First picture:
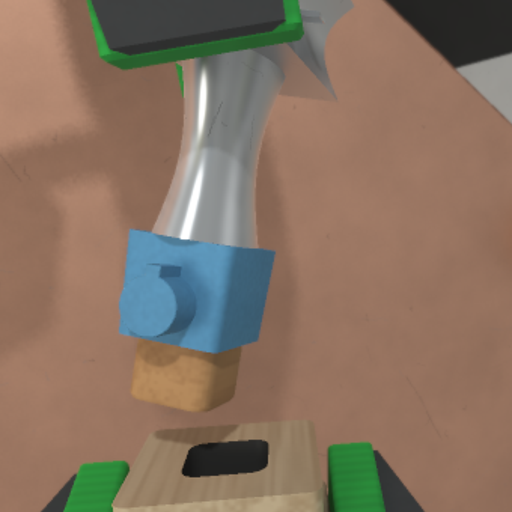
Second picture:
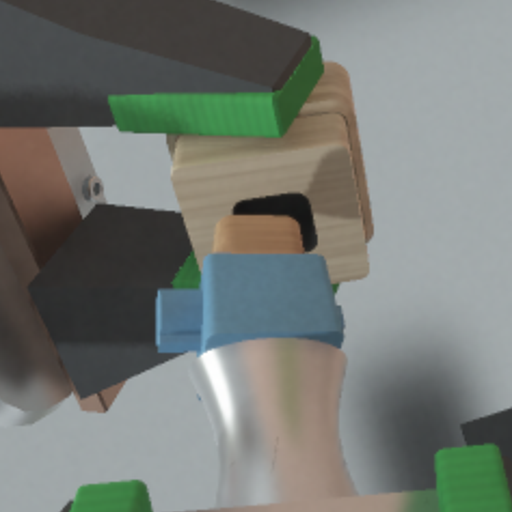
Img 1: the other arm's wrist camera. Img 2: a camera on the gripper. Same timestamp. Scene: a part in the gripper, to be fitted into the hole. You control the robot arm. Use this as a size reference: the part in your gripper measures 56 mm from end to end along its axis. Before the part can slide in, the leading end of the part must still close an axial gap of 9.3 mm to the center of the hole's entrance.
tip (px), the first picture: (183, 397)
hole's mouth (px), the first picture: (227, 457)
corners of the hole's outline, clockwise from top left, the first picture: (190, 444), (269, 438), (267, 471), (178, 478)
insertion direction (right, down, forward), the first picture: [0.03, 0.99, 0.15]
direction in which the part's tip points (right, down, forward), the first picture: [-0.17, 0.98, 0.06]
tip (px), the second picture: (254, 242)
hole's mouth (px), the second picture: (275, 227)
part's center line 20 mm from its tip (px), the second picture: (270, 365)
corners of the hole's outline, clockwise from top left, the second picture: (228, 202), (307, 190), (320, 250), (245, 262)
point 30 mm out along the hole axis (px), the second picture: (276, 375)
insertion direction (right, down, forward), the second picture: [-0.16, -0.59, 0.79]
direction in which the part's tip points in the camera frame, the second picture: [-0.24, -0.73, 0.64]
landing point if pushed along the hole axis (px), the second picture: (255, 202)
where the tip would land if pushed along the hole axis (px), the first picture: (188, 466)
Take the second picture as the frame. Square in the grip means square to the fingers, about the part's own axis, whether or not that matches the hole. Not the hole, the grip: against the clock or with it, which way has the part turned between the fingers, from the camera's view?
with
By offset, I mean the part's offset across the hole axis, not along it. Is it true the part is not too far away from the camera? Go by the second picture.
Yes
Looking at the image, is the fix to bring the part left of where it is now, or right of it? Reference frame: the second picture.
The fix is to bring it right.
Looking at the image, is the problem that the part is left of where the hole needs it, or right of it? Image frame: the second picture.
It's left of it.
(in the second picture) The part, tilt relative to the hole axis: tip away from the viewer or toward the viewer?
toward
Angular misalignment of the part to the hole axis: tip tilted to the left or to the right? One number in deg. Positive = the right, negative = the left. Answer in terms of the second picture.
-6
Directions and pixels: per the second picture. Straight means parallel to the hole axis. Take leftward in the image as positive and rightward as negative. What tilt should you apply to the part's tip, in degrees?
-6°
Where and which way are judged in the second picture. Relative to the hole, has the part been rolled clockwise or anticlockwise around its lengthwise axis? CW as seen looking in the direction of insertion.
clockwise
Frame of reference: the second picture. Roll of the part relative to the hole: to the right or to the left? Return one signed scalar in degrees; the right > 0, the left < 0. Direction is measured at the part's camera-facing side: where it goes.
19
